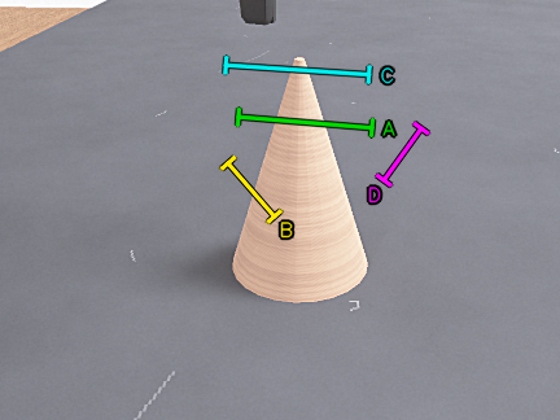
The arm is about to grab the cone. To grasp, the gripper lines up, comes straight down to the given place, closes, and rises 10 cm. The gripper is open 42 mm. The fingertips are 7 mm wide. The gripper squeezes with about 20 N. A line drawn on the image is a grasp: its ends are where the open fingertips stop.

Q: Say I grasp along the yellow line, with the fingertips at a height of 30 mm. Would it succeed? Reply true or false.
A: false
